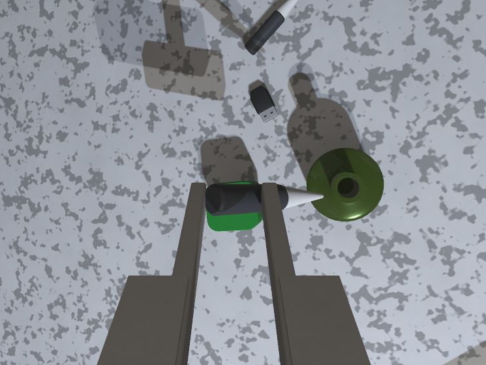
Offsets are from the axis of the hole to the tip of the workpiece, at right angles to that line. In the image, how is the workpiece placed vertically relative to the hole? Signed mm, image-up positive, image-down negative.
-2.8 mm
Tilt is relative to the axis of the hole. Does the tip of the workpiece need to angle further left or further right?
Further left
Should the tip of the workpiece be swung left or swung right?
It should be swung left.
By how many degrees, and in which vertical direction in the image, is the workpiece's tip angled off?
2.0° down
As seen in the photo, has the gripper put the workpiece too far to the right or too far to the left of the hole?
It has put it too far to the left.
